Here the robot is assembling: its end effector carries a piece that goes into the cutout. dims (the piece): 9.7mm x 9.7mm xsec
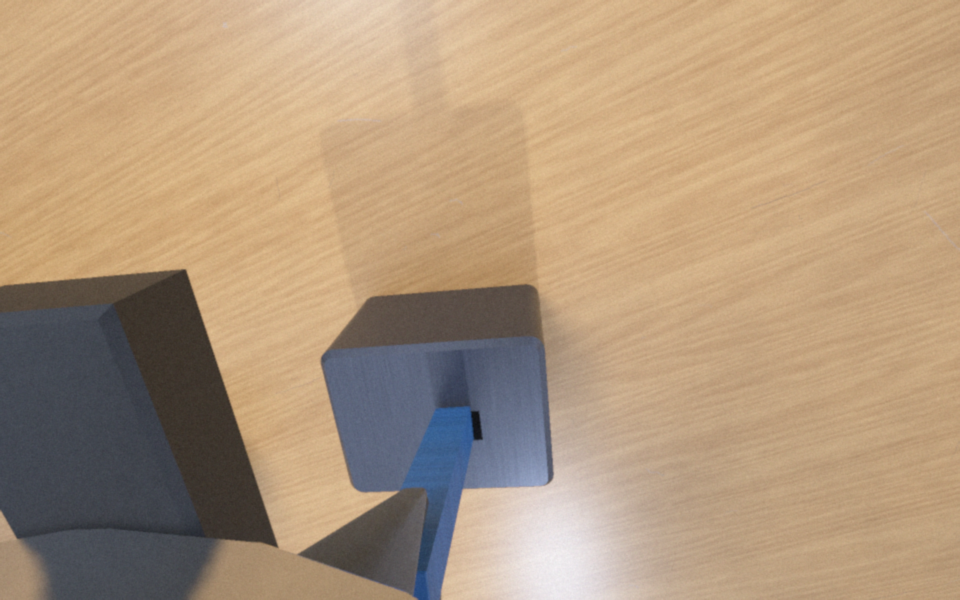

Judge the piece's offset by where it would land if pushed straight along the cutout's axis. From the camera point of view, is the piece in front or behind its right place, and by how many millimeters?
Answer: In front, 1.8 mm
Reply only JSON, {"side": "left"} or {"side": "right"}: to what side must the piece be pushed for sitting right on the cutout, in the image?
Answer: {"side": "right"}
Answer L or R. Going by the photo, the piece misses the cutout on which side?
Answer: L
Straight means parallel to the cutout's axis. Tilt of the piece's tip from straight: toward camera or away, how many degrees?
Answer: Away, 10.6°
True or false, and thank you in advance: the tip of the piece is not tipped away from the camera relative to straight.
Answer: False
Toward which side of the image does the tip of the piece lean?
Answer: Right
